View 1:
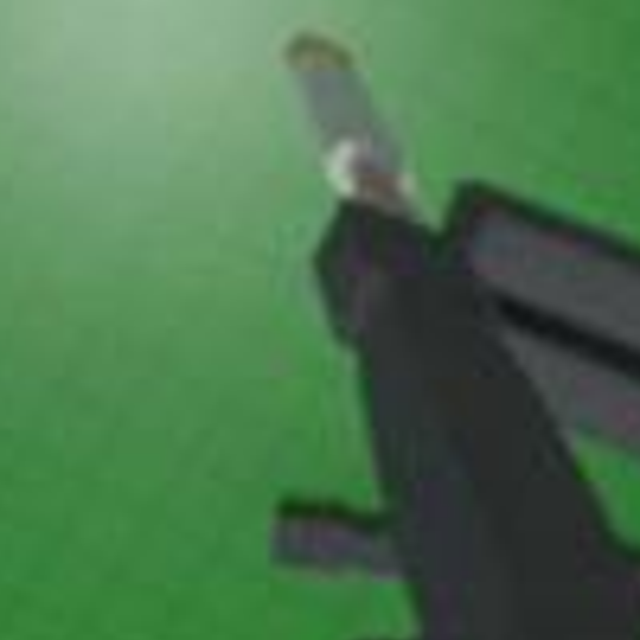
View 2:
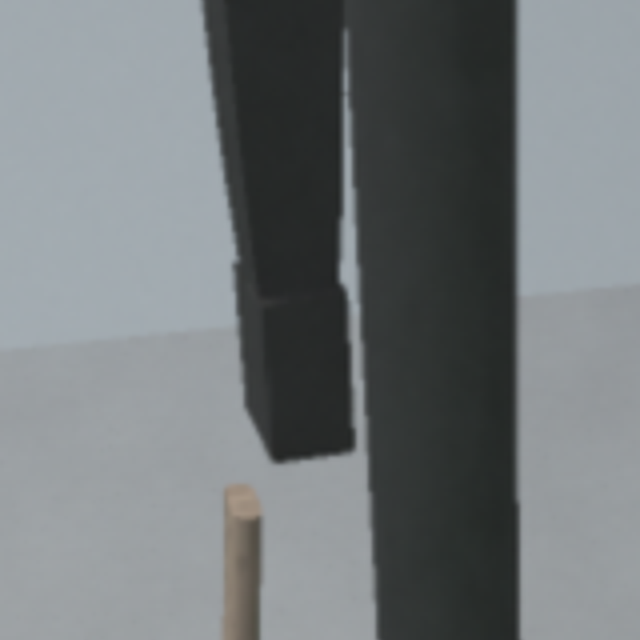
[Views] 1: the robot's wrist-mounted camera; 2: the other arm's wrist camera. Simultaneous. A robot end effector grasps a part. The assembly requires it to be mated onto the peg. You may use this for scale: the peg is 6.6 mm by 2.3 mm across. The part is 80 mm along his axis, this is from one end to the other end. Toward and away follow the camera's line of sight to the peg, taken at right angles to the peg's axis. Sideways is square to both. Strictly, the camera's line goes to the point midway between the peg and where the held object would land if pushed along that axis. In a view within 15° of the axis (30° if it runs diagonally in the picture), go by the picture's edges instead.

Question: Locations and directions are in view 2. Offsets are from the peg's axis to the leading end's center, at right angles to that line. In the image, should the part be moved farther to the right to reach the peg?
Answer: No
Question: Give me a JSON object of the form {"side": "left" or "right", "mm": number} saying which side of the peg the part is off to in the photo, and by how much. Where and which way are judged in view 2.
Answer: {"side": "right", "mm": 4.1}
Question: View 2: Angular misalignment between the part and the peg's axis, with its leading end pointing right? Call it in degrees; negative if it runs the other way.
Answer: 5
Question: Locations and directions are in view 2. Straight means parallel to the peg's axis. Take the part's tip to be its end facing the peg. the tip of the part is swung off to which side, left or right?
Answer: right
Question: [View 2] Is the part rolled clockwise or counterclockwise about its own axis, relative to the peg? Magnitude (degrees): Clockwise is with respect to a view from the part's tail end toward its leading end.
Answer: Counterclockwise, 4°
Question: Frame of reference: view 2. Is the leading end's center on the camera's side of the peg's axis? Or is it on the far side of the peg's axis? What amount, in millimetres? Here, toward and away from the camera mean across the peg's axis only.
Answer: Far side, 10.4 mm
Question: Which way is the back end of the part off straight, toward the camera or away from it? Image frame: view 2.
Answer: Toward the camera, by 7°.
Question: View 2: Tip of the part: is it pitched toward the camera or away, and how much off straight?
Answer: Away, 7°
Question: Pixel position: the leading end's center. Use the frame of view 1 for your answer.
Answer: [386, 250]
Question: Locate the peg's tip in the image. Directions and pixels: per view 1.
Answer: [454, 352]
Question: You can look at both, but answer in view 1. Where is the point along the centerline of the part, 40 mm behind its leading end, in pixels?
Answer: [498, 529]
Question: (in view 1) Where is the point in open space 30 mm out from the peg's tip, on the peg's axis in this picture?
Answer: [525, 503]
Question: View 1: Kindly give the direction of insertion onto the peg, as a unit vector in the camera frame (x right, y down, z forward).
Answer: [0.04, -0.16, 0.99]
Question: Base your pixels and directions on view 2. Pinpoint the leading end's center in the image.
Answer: [297, 430]
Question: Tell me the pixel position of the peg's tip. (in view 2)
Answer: [243, 500]
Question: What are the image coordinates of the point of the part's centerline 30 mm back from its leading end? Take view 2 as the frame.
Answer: [273, 69]
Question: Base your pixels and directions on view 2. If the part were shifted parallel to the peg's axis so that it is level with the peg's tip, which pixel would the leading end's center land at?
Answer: [297, 454]
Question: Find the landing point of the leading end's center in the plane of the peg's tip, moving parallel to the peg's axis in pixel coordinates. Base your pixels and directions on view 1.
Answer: [382, 243]
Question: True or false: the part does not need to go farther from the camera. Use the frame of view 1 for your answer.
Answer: False
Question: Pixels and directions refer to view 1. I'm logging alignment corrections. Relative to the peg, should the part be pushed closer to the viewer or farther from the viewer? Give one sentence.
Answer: It should be pushed farther from the viewer.
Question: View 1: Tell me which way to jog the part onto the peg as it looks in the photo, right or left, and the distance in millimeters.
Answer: Right, 1.7 millimeters
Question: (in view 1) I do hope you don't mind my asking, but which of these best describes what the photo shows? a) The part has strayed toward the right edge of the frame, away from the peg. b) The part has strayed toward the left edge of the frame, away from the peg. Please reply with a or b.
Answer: b
